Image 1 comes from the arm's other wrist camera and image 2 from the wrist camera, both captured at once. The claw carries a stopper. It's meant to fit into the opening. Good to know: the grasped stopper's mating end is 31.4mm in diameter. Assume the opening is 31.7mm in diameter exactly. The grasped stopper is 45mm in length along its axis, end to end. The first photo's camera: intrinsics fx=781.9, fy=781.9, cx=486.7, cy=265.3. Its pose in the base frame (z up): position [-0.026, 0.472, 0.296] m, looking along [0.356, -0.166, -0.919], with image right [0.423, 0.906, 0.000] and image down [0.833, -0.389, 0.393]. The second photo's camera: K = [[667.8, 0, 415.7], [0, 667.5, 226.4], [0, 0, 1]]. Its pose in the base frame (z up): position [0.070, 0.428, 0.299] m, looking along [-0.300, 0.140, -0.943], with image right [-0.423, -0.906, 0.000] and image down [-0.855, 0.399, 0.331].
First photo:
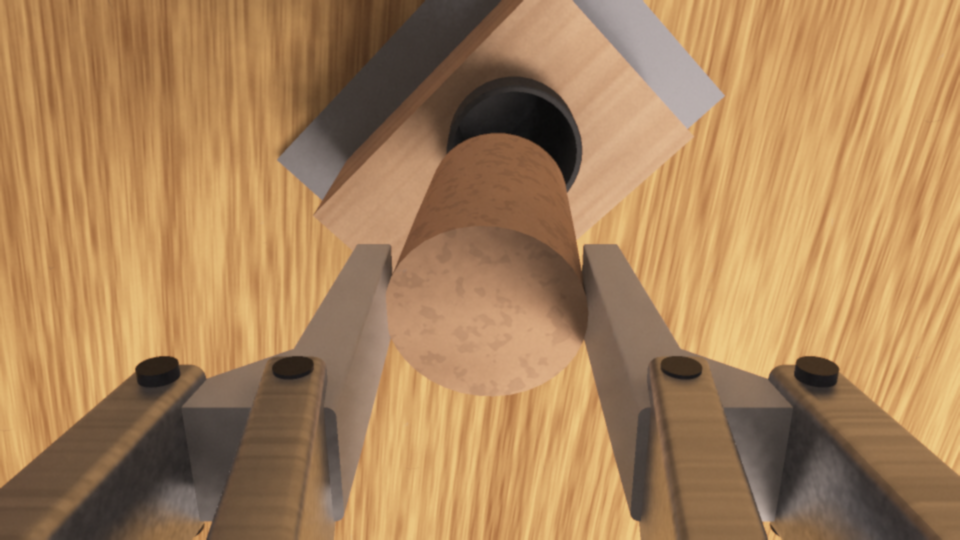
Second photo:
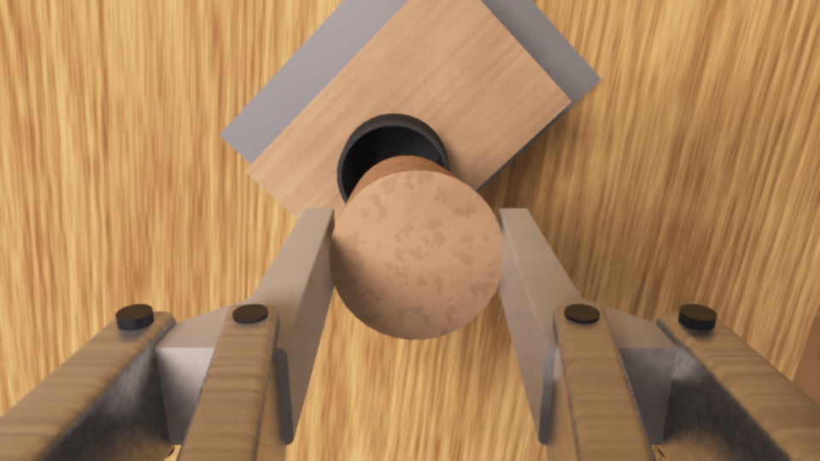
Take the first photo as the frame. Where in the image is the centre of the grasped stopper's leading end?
(498, 197)
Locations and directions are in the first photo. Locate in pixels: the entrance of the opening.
(514, 154)
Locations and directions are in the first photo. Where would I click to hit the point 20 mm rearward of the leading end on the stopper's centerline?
(493, 242)
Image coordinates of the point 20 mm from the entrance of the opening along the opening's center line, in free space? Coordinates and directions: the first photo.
(517, 177)
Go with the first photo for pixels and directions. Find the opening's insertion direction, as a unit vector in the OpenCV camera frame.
[0.00, -0.39, 0.92]
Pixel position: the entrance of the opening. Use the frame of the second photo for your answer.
(393, 177)
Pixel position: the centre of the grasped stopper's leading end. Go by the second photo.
(406, 212)
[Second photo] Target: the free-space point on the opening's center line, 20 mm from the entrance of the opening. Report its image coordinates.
(391, 196)
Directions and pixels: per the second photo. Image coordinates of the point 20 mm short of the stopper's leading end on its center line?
(410, 228)
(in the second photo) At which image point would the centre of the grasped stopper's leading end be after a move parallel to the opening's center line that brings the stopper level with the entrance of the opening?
(408, 176)
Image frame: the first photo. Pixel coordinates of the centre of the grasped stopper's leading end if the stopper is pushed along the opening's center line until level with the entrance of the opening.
(496, 154)
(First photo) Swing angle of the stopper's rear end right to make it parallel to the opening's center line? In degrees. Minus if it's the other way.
4
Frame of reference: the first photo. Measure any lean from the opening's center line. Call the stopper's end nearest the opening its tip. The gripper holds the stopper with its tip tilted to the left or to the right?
The tip is tilted to the right.
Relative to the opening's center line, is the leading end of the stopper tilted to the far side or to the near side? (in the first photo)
near side
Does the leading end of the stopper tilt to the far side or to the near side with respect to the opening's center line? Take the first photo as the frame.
near side
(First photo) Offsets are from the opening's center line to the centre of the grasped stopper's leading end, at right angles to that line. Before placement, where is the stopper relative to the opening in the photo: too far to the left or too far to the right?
It's too far to the left.
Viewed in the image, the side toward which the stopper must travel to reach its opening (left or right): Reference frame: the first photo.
Right
